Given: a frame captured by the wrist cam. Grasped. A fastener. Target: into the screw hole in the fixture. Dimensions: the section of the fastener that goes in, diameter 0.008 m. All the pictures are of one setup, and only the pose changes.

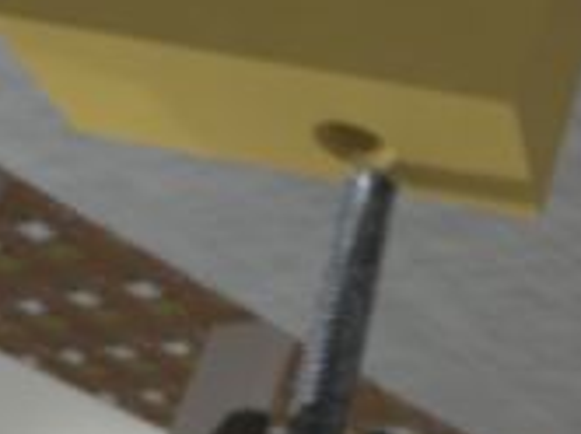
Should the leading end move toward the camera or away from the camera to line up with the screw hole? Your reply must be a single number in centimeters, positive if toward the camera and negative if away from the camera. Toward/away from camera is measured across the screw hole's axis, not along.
0.5

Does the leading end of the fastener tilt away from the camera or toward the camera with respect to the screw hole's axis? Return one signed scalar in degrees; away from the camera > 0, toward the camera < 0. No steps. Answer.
9.4

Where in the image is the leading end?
[373, 181]

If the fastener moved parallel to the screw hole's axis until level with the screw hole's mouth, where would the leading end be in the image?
[378, 169]

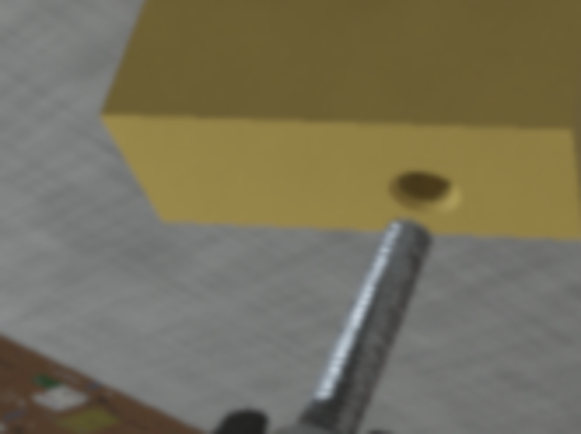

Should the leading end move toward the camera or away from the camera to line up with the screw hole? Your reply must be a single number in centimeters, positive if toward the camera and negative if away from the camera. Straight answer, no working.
-1.3

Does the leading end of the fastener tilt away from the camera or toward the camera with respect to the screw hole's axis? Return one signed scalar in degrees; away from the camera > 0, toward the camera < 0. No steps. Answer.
15.8

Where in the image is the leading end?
[409, 237]

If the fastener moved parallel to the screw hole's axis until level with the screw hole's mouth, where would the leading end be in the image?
[427, 147]
